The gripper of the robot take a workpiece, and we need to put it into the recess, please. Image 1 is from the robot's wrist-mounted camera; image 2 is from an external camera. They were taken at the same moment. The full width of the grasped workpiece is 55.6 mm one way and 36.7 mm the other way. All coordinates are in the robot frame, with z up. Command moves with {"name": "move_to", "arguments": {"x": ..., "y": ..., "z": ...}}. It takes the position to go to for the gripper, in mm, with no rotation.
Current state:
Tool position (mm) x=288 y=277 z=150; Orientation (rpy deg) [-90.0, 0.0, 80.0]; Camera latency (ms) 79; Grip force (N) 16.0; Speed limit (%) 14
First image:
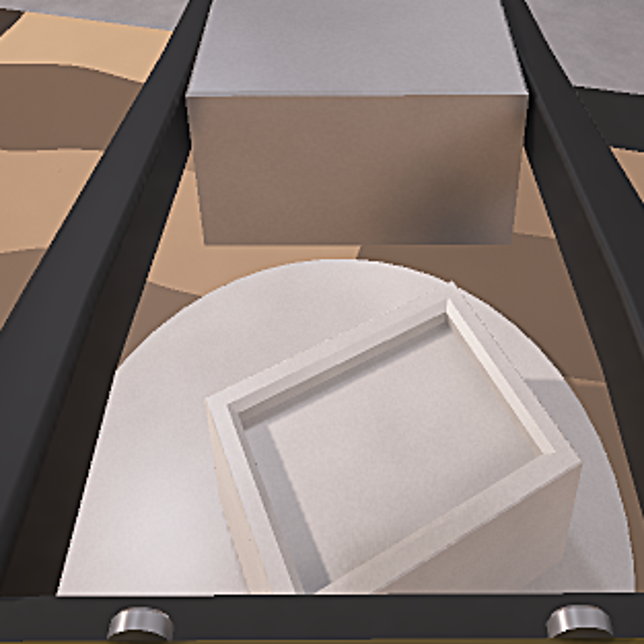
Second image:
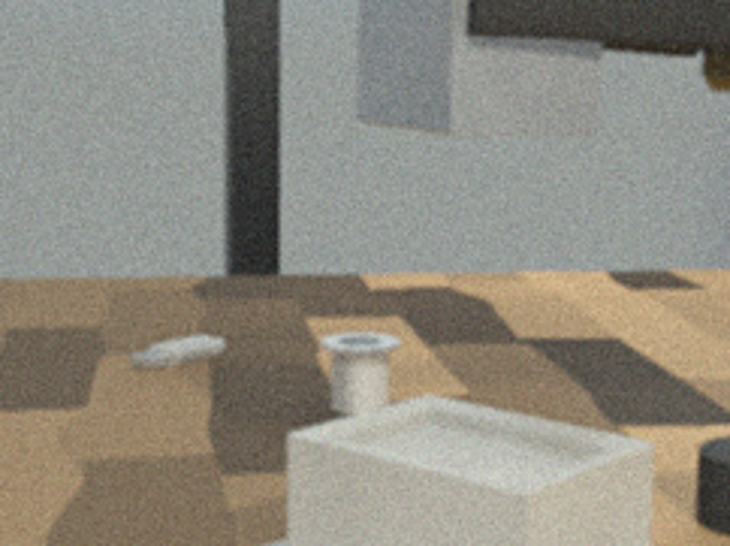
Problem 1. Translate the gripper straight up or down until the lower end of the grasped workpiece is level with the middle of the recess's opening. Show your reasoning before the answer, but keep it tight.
Now at x=288 y=277 z=150
Move by x=0 y=0 z=-78
x: 288 + 0 = 288
y: 277 + 0 = 277
z: 150 - 78 = 72
Answer: {"name": "move_to", "arguments": {"x": 288, "y": 277, "z": 72}}
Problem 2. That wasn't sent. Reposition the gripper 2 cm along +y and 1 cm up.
{"name": "move_to", "arguments": {"x": 288, "y": 297, "z": 160}}
